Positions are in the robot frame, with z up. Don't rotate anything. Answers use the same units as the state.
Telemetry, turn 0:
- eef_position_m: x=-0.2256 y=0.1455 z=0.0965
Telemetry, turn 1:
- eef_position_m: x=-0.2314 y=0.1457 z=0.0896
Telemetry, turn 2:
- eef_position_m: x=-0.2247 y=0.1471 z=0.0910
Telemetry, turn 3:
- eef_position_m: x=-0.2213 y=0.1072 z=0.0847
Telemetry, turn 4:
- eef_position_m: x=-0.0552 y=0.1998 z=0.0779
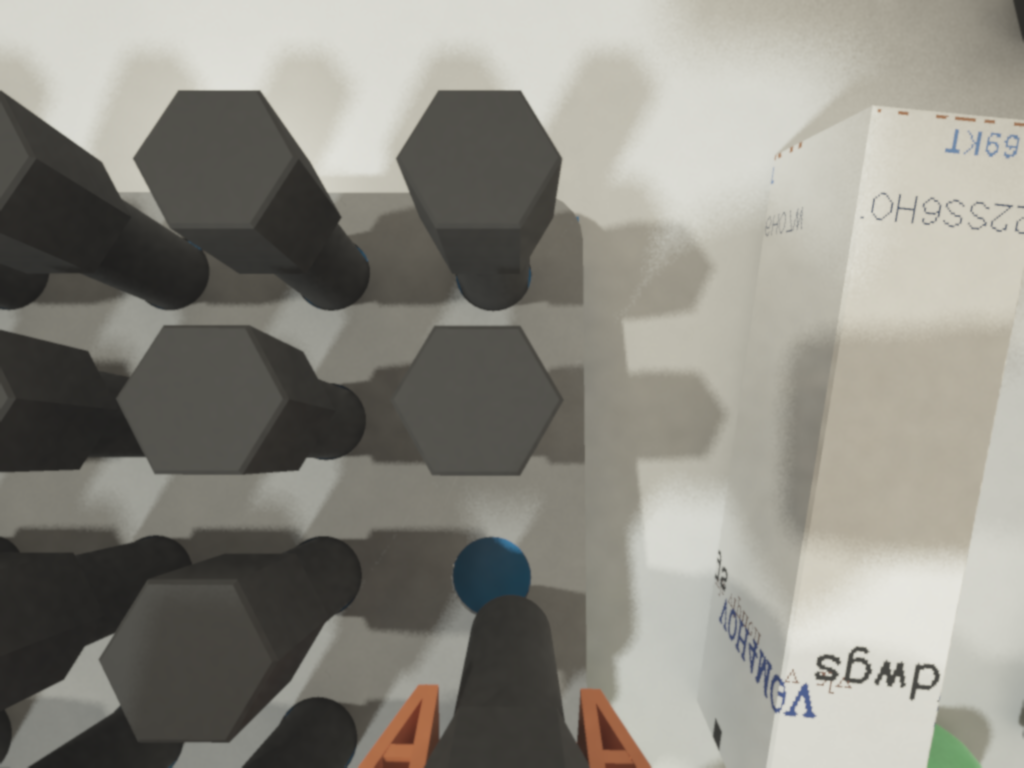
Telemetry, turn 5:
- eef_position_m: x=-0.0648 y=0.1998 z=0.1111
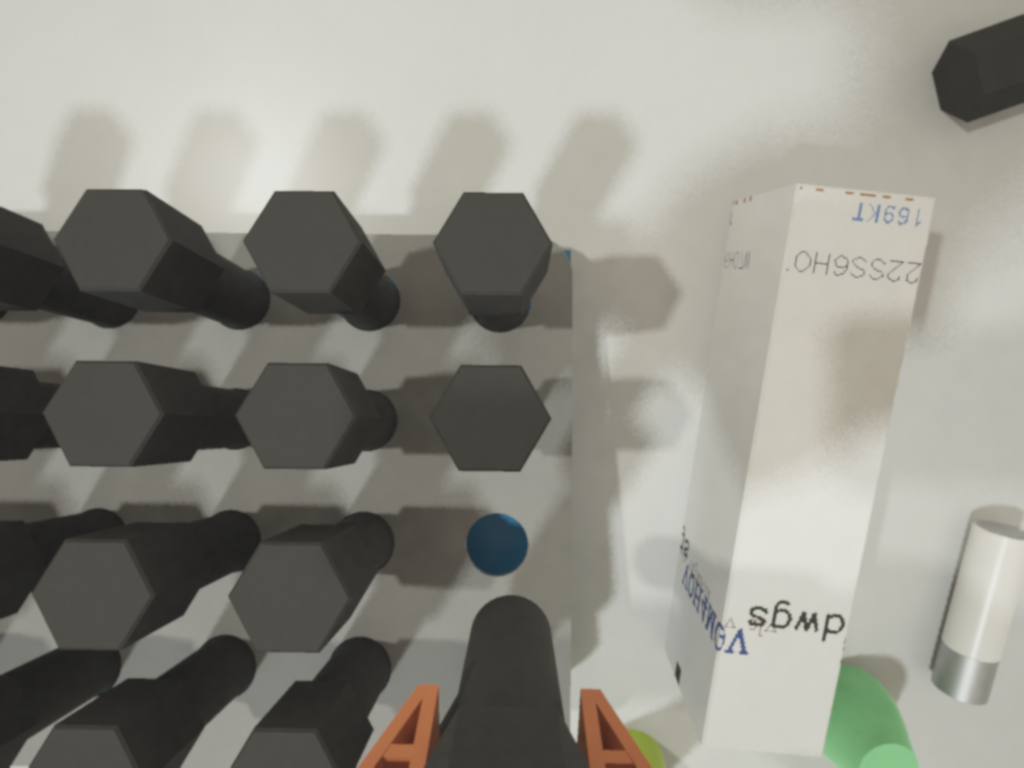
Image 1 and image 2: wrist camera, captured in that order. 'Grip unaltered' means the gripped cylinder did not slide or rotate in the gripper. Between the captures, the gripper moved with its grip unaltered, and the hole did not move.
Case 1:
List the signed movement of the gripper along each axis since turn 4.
x=-0.0096 y=0.0000 z=0.0332
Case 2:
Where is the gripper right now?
x=-0.0648 y=0.1998 z=0.1111
